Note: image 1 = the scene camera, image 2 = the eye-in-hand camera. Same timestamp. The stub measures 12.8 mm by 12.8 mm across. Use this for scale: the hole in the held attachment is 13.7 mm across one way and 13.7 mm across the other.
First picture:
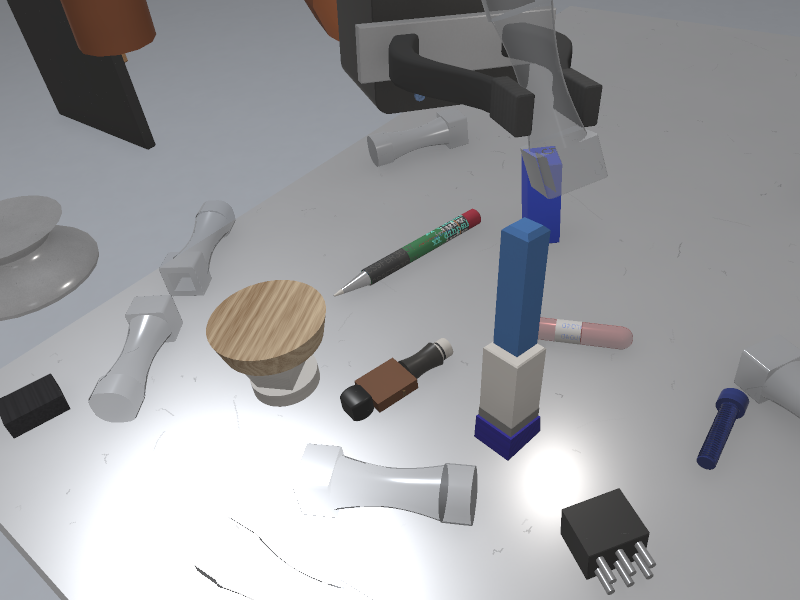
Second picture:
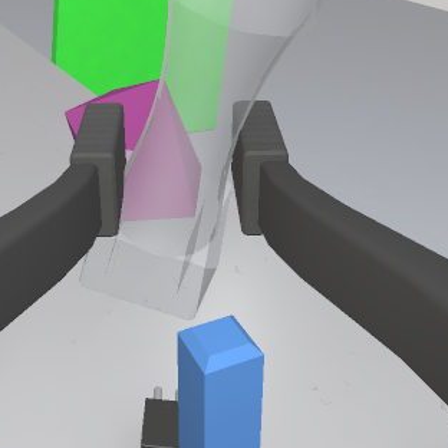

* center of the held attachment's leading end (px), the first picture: (568,181)
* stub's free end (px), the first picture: (526,225)
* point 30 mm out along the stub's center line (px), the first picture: (533,148)
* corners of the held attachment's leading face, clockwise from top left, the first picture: (530,186), (585,164), (609,176), (549,200)
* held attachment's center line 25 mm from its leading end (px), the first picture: (550,114)
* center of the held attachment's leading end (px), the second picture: (148,258)
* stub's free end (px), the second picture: (219,335)
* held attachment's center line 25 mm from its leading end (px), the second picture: (179,166)
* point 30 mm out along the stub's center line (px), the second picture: (221,203)
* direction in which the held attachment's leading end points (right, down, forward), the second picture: [-0.23, 0.76, 0.61]
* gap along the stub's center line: 16.4 mm
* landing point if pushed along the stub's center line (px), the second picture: (150,326)
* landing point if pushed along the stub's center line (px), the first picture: (563,222)
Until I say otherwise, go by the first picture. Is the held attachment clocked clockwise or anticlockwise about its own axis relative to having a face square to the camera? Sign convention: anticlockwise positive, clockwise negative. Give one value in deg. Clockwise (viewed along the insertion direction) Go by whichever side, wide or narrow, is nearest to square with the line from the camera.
16
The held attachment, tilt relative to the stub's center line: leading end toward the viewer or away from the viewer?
toward
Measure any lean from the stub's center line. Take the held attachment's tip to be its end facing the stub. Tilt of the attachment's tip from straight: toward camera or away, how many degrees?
Toward, 6°
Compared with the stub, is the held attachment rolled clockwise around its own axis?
yes
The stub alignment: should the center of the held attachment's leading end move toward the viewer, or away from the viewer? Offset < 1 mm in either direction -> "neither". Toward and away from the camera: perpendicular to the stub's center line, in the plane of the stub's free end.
toward
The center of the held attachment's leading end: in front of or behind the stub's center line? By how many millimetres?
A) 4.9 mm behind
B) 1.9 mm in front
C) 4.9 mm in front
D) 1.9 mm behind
A
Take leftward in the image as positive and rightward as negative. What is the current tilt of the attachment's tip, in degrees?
-21°
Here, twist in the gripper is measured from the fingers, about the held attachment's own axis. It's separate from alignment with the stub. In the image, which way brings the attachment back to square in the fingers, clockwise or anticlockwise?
anticlockwise
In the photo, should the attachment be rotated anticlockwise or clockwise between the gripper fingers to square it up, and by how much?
It should be rotated 11° anticlockwise between the fingers.
